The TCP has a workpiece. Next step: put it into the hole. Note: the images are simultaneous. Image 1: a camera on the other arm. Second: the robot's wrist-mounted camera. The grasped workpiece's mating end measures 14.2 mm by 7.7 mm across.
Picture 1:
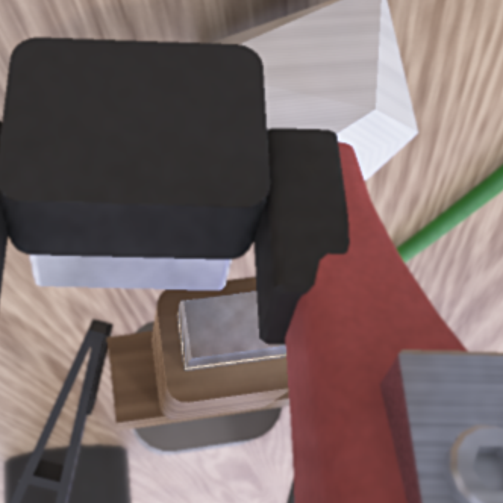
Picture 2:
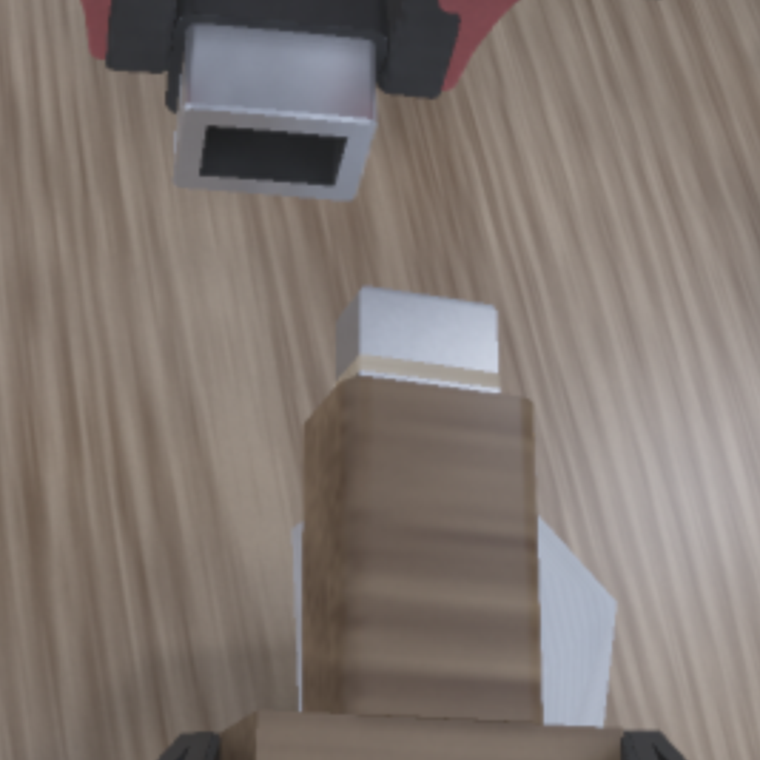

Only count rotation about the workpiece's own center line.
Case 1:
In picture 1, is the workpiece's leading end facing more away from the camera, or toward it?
Toward

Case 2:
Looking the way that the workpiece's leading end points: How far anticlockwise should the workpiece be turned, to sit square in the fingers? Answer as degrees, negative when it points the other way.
21.0

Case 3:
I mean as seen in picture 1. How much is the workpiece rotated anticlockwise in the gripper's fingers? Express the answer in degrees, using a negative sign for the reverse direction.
21.0
